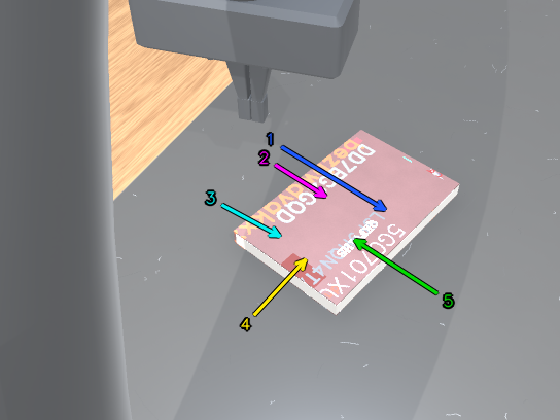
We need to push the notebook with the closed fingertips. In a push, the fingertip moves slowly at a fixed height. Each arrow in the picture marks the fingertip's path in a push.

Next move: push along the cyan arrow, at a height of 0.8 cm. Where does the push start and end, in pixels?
From (222, 205) to (278, 235)

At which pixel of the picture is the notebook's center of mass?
(349, 212)

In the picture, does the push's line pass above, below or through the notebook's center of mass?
Below it

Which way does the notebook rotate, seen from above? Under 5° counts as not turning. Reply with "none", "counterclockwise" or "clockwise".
counterclockwise
